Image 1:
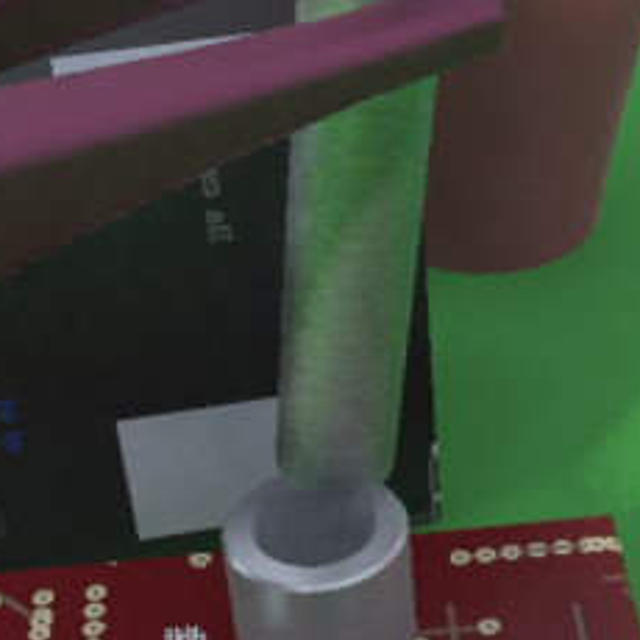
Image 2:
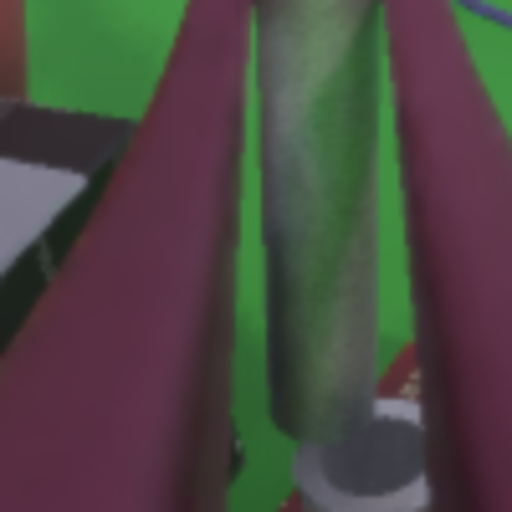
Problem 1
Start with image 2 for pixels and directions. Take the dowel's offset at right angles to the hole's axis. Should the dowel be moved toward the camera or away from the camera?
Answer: toward the camera

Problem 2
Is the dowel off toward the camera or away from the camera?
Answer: away from the camera

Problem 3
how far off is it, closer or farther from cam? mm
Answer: farther, 6.5 mm

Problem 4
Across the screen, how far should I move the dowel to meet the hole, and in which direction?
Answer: 4.0 mm to the right

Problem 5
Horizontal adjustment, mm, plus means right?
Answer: 4.0 mm

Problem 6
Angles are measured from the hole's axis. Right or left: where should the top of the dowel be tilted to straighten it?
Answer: left

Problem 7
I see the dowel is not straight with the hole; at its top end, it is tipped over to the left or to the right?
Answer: It is tipped to the right.
